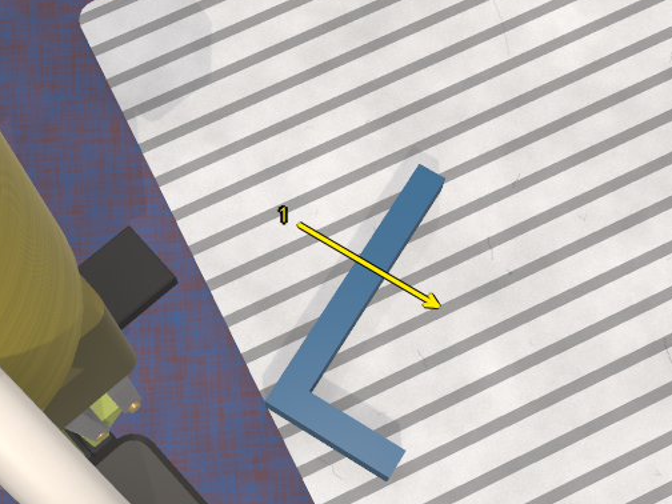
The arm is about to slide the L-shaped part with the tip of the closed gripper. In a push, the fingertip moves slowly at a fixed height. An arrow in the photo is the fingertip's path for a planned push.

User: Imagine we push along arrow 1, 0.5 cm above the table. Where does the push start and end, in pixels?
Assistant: From (299, 225) to (437, 305)

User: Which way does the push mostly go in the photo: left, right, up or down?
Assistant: right

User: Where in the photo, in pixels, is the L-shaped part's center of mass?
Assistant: (354, 329)

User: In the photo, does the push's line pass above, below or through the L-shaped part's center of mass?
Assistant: Above it

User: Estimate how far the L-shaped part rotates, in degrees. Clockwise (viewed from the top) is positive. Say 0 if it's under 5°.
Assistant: 38
